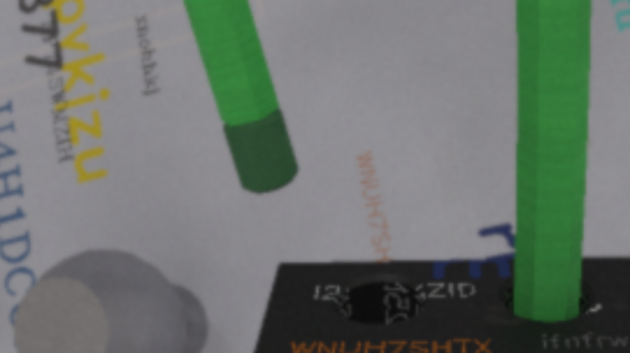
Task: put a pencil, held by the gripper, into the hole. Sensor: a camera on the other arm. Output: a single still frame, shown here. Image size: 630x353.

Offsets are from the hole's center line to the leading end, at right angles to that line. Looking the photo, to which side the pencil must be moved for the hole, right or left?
Right
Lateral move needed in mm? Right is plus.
15.1 mm
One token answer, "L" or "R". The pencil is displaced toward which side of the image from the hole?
L
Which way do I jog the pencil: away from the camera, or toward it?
toward
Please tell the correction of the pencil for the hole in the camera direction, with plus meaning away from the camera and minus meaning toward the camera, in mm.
-21.7 mm
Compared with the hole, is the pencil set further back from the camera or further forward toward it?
Further back
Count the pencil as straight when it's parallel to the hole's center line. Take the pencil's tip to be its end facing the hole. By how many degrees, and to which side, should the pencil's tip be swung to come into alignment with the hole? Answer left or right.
10.4 degrees, left
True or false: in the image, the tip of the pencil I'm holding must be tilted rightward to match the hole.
False
